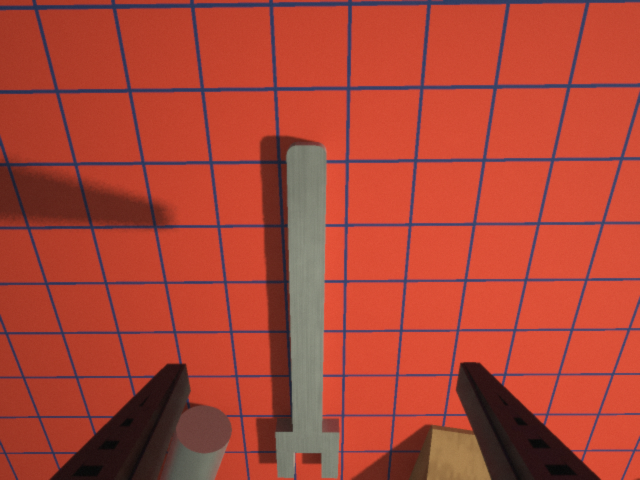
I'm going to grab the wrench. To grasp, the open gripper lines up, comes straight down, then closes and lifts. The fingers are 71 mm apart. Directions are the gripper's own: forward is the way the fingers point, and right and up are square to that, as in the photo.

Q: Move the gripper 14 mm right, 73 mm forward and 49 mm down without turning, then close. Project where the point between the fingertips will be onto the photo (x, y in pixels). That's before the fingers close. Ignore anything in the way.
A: (351, 347)

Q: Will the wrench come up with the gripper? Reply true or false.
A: true
